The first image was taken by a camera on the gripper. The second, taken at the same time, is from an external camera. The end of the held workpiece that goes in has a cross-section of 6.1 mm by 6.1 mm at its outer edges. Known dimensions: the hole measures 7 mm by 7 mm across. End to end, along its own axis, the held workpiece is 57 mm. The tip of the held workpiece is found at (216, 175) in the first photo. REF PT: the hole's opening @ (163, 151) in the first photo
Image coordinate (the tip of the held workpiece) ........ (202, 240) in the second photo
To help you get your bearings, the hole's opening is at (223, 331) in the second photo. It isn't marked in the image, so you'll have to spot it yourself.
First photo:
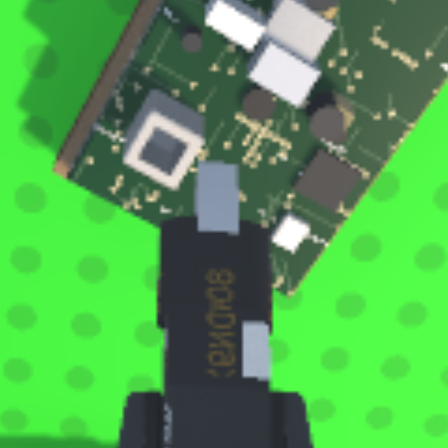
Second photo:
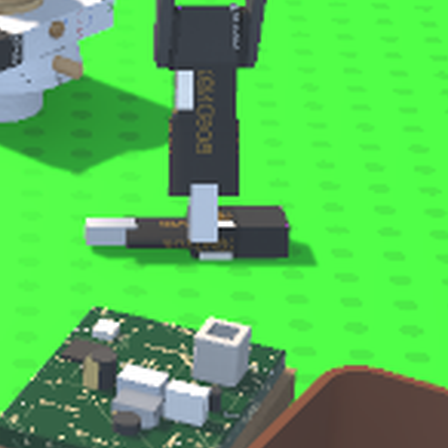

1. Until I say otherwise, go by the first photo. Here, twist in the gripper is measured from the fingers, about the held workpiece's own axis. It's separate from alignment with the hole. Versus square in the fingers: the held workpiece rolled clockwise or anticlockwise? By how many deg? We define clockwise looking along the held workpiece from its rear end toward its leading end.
Hard to tell from this view: probably between 13.0° clockwise and 15.0° anticlockwise. A closer look or another angle would help.
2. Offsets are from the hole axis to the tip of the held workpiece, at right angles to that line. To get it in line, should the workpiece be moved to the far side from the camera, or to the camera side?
To the far side from the camera, 8 mm.
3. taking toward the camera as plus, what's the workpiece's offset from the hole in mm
+8 mm
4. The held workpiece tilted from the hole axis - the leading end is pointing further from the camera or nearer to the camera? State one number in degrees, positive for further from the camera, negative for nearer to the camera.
-23.3
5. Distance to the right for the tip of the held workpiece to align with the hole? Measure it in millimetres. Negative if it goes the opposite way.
-9
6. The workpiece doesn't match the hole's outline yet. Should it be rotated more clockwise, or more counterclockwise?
It should be rotated more clockwise.
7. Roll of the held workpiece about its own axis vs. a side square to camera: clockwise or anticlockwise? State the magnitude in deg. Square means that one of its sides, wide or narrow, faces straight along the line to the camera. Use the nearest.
Unclear from this view: probably between 22.0° clockwise and 6.0° anticlockwise. I'd look again from closer, or from another side.
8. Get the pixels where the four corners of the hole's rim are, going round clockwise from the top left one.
(155, 126), (189, 144), (170, 175), (137, 157)
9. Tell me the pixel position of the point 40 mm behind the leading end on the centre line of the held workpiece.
(214, 388)
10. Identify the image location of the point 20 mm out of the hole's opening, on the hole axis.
(160, 197)
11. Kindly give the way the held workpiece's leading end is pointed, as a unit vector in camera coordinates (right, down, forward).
[0.01, -0.86, 0.50]
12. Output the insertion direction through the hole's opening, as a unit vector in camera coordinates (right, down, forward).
[-0.02, -0.59, 0.80]
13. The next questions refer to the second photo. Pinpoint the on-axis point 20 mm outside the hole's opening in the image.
(230, 260)
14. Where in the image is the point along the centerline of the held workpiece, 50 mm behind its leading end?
(205, 34)
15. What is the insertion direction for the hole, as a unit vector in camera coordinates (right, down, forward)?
[0.00, 0.89, 0.46]
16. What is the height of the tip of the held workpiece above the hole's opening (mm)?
30 mm
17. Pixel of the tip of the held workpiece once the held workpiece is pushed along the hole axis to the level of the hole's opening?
(193, 347)
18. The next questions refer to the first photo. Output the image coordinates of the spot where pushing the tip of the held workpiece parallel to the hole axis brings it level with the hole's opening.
(213, 109)
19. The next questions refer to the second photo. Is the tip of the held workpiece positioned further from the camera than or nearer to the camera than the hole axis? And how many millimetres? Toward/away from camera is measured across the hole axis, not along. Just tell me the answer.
Nearer, 10 mm
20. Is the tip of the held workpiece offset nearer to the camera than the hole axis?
Yes
